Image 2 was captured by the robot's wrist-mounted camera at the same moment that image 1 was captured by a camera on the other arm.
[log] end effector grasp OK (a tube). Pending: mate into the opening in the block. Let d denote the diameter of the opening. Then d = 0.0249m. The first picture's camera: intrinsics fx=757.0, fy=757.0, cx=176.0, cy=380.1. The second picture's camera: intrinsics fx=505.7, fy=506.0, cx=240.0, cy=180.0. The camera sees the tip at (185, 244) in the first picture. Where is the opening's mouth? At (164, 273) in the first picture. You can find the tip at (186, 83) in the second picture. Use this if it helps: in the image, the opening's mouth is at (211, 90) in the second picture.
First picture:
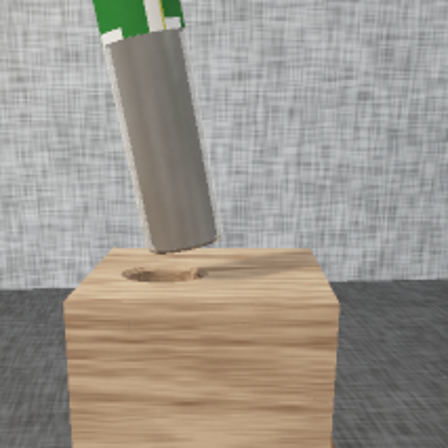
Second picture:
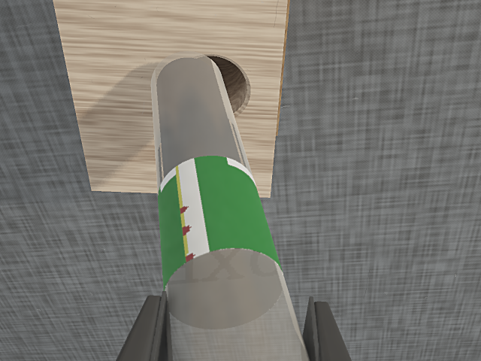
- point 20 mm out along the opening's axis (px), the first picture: (163, 209)
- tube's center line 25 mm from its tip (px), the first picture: (168, 160)
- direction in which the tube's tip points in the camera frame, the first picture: [0.20, 0.92, 0.33]
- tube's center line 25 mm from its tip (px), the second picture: (194, 123)
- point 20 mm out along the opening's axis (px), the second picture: (207, 121)
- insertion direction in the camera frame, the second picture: [0.02, -0.63, 0.78]
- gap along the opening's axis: 10 mm
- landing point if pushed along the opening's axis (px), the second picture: (190, 68)
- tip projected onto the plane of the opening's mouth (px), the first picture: (186, 278)
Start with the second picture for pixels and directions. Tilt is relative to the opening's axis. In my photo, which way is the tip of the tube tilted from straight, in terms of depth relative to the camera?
Away from the camera
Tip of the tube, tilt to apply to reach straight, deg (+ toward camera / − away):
3°
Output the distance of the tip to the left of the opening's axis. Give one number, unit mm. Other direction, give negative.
9
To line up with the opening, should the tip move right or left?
right
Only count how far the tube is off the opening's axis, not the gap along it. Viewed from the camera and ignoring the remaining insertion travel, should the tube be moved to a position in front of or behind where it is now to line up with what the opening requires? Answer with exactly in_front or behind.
behind
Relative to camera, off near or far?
Near
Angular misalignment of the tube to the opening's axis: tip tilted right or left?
left
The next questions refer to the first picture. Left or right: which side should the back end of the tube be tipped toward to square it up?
Right
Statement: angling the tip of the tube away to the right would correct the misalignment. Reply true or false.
false
